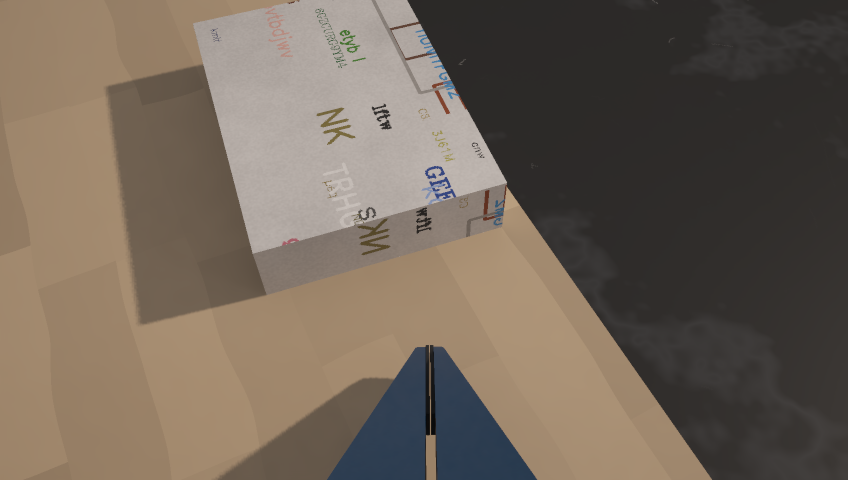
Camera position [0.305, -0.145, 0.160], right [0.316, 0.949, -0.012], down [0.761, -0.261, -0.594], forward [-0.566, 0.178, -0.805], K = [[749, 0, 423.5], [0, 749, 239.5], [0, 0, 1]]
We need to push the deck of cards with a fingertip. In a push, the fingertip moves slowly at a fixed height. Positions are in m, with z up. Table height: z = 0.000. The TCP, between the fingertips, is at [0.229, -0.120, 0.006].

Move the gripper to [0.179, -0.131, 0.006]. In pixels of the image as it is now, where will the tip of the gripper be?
[332, 206]

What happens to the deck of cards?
It slides, and turns clockwise by about 10° (seen from above).
